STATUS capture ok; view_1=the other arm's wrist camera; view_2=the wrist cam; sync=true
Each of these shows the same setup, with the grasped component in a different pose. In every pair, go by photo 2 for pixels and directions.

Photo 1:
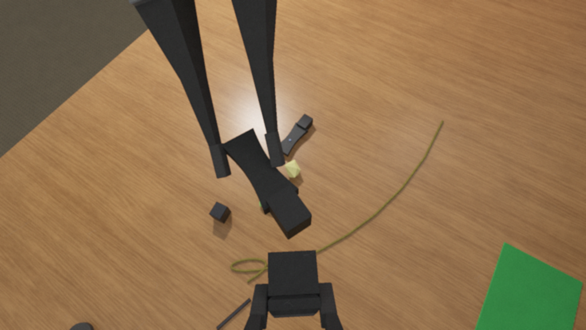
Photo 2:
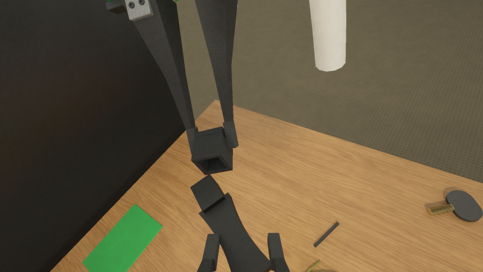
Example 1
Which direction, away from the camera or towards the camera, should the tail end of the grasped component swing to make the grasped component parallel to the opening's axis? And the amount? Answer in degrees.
away, 14°

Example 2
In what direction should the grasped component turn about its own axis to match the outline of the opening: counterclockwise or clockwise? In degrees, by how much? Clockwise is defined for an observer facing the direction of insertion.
counterclockwise, 2°

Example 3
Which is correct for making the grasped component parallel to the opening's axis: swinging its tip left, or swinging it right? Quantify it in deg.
right, 27°
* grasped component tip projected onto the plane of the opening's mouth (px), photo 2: [206, 166]
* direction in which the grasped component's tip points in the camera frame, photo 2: [-0.49, -0.59, 0.64]

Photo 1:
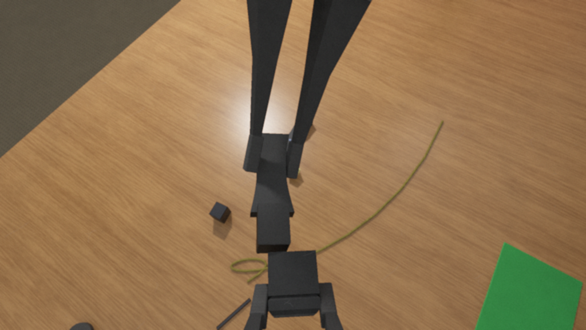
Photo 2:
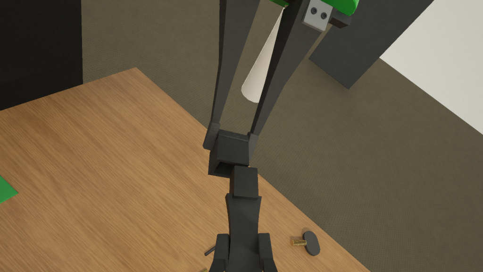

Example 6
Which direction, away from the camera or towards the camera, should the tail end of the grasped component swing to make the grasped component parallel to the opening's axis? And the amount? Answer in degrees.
towards, 2°

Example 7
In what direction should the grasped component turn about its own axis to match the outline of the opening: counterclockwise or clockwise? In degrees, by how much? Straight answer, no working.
clockwise, 8°

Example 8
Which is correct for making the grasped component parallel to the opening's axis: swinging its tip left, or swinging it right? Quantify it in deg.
0°
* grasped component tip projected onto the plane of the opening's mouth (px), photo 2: [243, 168]
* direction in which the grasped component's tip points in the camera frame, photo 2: [0.00, -0.82, 0.57]

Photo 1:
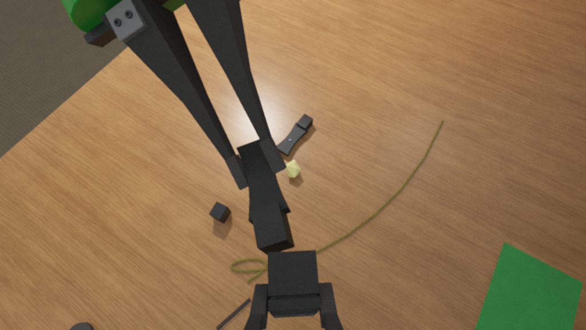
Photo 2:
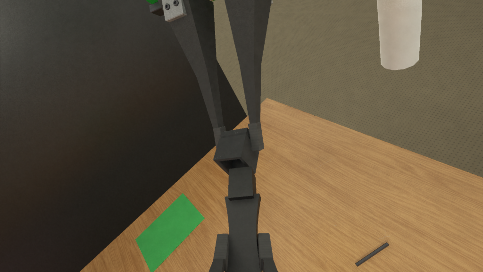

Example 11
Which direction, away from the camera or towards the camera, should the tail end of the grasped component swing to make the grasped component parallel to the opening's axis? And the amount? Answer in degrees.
away, 3°

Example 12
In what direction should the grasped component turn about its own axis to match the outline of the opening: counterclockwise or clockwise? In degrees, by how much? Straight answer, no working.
counterclockwise, 16°

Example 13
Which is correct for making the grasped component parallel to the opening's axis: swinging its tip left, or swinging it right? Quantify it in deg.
right, 11°
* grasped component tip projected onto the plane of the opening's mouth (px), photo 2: [243, 166]
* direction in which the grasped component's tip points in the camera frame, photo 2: [-0.01, -0.79, 0.61]
